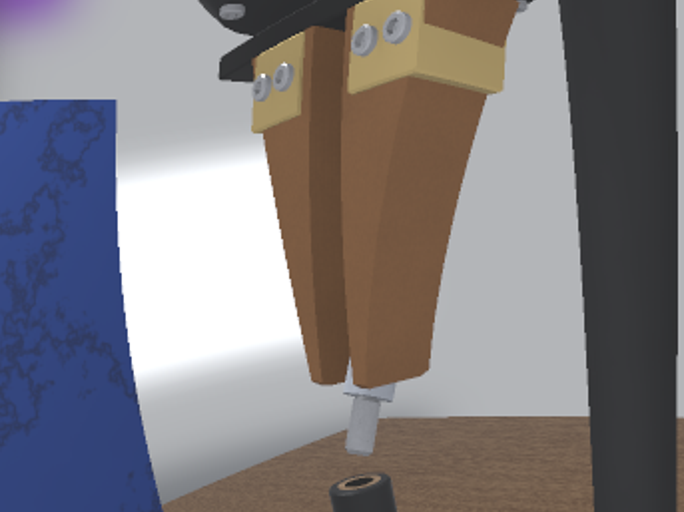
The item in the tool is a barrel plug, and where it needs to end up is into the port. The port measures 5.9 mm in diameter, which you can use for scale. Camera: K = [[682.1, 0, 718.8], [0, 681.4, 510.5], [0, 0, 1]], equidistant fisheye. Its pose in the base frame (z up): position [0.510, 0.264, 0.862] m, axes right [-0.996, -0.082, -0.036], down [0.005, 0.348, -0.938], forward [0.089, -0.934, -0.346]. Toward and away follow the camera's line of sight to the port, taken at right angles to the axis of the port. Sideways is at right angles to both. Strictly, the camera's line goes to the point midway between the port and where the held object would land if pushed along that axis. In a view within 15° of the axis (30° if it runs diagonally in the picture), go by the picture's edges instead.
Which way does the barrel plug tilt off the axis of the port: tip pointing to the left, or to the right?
Left
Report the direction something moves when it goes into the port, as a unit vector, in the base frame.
[0.00, -0.01, -1.00]
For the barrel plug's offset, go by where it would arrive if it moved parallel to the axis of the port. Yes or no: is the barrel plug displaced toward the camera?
No
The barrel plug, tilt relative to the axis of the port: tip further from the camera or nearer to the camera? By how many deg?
Nearer, 12 degrees
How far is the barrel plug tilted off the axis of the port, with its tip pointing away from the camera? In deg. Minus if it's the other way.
-12
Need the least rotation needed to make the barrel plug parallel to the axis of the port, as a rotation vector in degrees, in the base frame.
[-21, 10, 0]
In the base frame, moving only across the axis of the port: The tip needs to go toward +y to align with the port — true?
Yes
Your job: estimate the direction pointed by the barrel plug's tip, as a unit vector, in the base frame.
[0.16, 0.35, -0.92]
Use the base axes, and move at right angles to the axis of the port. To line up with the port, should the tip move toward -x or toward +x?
-x
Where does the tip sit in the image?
[358, 454]
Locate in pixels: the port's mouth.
[359, 482]
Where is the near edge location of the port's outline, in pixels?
[360, 486]
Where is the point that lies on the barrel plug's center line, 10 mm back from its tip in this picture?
[366, 402]
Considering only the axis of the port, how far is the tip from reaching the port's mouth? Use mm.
4.7 mm
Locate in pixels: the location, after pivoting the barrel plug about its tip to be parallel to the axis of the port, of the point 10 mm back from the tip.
[349, 403]
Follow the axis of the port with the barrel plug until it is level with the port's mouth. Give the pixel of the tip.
[362, 478]
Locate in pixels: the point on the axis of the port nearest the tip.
[354, 458]
